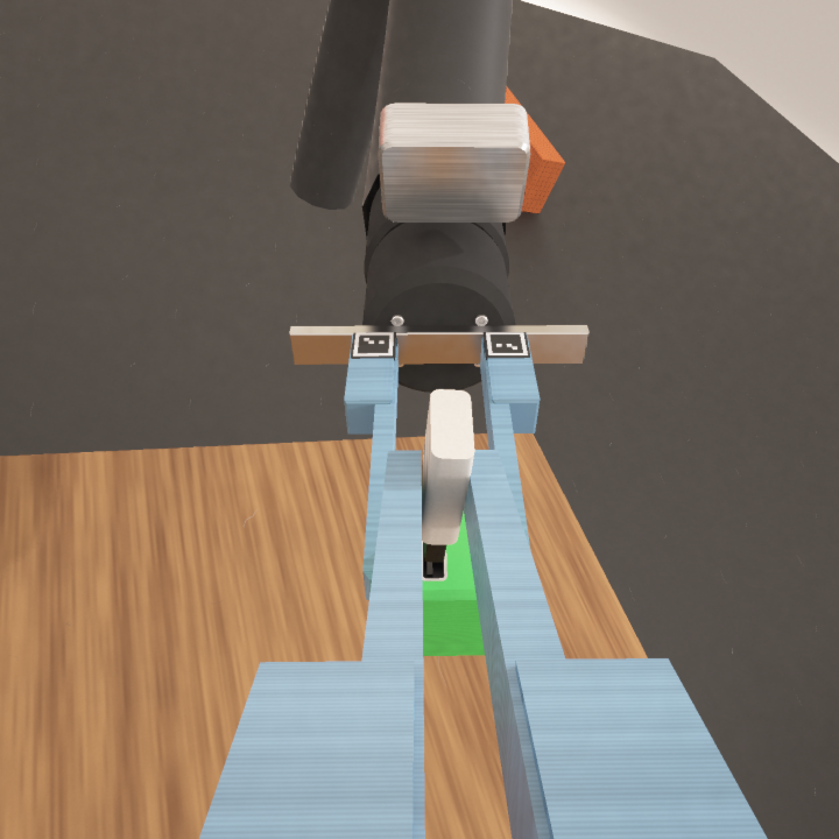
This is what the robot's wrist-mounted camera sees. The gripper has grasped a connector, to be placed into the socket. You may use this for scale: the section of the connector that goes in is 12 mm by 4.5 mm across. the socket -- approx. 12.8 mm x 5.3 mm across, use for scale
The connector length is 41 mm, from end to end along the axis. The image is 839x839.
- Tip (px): (433, 540)
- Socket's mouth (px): (433, 555)
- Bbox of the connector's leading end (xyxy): [424, 519, 443, 562]
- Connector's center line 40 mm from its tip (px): (451, 426)
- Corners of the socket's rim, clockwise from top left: (422, 533), (443, 533), (444, 578), (423, 578)
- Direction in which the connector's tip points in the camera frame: [-0.08, 0.68, 0.73]
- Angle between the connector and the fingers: 60.5°
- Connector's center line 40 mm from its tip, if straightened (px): (435, 432)
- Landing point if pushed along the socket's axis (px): (433, 566)
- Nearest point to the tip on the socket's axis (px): (433, 529)
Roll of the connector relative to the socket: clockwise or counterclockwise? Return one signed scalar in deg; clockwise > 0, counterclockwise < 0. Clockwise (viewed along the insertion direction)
0.2
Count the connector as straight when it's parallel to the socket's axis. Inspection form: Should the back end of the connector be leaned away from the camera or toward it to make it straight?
The back end should be leaned 2.5° toward the camera.
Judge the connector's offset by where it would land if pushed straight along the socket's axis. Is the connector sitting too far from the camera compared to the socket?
No
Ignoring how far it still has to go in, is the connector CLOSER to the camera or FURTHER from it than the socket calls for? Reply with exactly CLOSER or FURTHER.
CLOSER
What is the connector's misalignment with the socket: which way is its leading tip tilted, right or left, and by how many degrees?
Left, 4.2 degrees
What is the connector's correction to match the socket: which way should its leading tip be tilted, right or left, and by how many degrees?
Right, 4.2 degrees
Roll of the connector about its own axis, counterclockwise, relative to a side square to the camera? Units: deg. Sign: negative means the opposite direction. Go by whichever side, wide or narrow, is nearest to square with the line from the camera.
8.3
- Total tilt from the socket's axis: 4.9°
